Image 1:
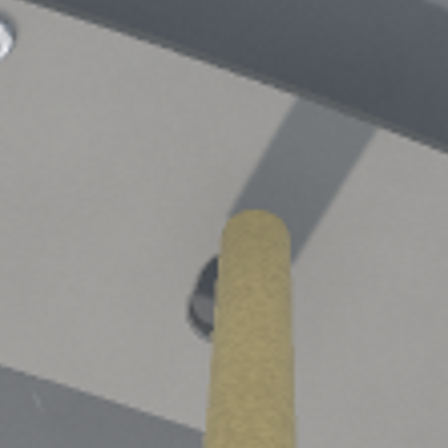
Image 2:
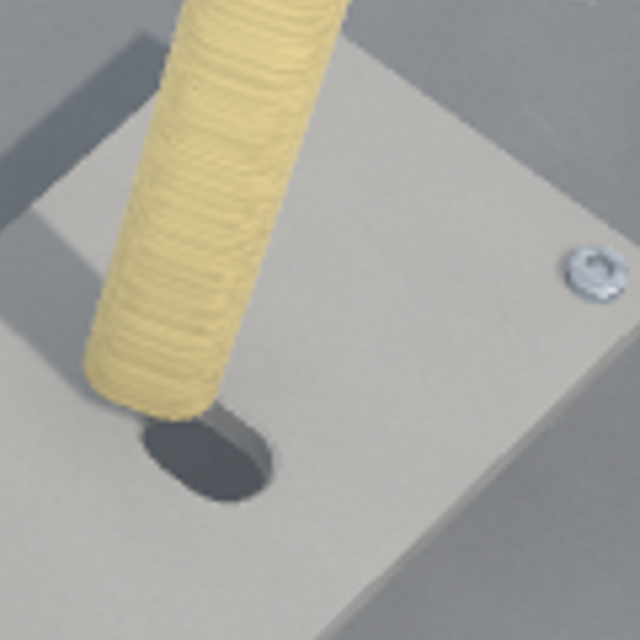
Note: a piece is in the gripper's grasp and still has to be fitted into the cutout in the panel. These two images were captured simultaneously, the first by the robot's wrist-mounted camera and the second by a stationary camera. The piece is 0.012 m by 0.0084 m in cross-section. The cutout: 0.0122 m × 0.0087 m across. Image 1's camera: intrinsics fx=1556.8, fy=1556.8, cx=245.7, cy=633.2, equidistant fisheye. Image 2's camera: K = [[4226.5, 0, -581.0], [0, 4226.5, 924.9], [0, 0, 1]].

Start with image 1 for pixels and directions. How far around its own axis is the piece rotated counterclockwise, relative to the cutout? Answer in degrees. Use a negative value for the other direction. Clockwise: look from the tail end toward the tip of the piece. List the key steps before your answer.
Across its tip, its midline runs from (223, 254) to (286, 254)
Matched to the cutout, that would run from (225, 244) to (284, 265)
So it's rolled about 21° counterclockwise
Final answer: +21
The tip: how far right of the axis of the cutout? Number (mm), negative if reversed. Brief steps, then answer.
Tip at (255, 254), cutout at (229, 298)
Gap along the axis ≈ 2.1 mm
Pushed straight in, it lands at (255, 248)
Its miss has a component of 23.9 px right
Scale that way ≈ 8.18 px/mm
Offset = 23.9 / 8.18 = 2.9 mm
Final answer: +2.9
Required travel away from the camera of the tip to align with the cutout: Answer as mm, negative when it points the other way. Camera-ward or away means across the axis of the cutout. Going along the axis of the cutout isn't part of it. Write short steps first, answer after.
Image 1: tip at (255, 254), cutout at (229, 298)
Image 2: tip at (150, 375), cutout at (207, 443)
Let g be the gap along the axis, d the offset away from image 1's camera, and s the offset to the right in image 1
s ≈ 2.9 mm
In image 1 it looks -5.5 mm out along the axis: 0.4 g + 0.92 d - 0.02 s = -5.5
In image 2 it looks 4.1 mm out along the axis: 0.58 g - 0.07 d + 0.81 s = 4.1
Solving: g = 2.2 mm, d = -6.9 mm
Final answer: +6.9
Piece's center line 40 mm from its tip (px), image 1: (251, 407)
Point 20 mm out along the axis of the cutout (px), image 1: (225, 368)
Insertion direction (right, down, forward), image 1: [0.01, -0.59, 0.81]
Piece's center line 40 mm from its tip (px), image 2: (241, 80)
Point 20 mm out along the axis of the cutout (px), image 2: (253, 306)
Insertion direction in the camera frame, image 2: [-0.02, 0.46, 0.89]
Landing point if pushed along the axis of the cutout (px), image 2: (145, 389)
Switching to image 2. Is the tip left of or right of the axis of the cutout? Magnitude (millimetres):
Left, 6.4 mm
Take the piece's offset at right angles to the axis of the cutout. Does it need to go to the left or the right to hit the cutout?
right
